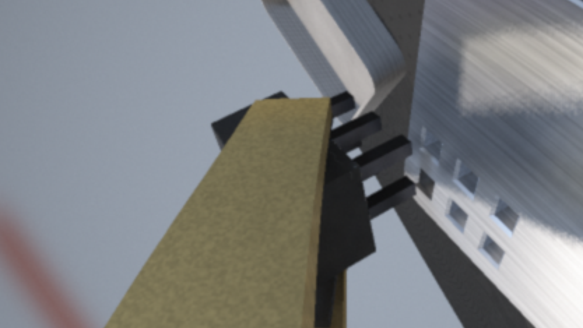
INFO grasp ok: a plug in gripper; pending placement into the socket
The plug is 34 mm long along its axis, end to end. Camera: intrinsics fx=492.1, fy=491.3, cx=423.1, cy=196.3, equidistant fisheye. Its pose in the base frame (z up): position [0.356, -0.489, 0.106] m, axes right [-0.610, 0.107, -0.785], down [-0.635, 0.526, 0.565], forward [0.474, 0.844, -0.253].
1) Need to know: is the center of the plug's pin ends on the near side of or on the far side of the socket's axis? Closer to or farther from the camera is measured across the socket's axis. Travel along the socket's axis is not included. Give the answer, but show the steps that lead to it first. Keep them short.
Leading end at (380, 140), socket at (460, 198)
Gap along the axis ≈ 5.1 mm
Pushed straight in, it lands at (397, 133)
Its miss has a component of 29.4 px to the far side
Scale that way ≈ 2.18 px/mm
Offset = 29.4 / 2.18 = 13.5 mm
=> Far side
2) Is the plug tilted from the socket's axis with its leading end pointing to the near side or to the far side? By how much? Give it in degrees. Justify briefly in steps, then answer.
If it were straight, the plug would be seen about 64° from end-on
It's seen about 68° from end-on
Its rear end leans 68 - 64 = 4° to the far side, so its leading end points to the near side
=> 4° to the near side
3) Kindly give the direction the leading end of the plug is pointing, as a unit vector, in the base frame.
[-0.01, 0.18, -0.98]
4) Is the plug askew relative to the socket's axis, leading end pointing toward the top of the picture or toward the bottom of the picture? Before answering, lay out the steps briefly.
Leading end at (380, 140)
10 mm back along its center line: (344, 158)
If it were straight, that would be at (344, 155)
The difference has a component of 2.1 px toward the bottom of the picture
At about 4.3 px/mm, that's 2.1 / 4.3 = 0.5 mm
Its rear end leans asin(0.5 / 10) = 3° that way, so its leading end points toward the top of the picture
=> Up
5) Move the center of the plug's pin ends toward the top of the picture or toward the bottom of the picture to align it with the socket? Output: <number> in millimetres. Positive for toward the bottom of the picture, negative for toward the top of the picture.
+19.8
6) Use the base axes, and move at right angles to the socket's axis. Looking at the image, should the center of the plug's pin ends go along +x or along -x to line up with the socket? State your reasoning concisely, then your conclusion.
Move toward the bottom of the picture ≈ 19.8 mm, along [-0.81, 0.57, 0.16]
Move to the far side ≈ -13.5 mm, along [0.59, 0.78, 0.22]
x: 19.8 × -0.81 + -13.5 × 0.59 = -24.0 mm
=> -x
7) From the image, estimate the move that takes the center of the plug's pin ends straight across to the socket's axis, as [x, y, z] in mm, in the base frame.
[-24.0, 0.8, 0.2]
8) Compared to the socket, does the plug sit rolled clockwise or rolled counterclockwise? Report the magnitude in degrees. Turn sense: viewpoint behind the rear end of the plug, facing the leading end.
9° counterclockwise
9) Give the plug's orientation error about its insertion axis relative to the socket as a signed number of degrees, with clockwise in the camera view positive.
-9°
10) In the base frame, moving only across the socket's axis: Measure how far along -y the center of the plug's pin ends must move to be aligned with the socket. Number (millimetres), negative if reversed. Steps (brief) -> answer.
Move toward the bottom of the picture ≈ 19.8 mm, along [-0.81, 0.57, 0.16]
Move to the far side ≈ -13.5 mm, along [0.59, 0.78, 0.22]
y: 19.8 × 0.57 + -13.5 × 0.78 = 0.8 mm
=> -0.8
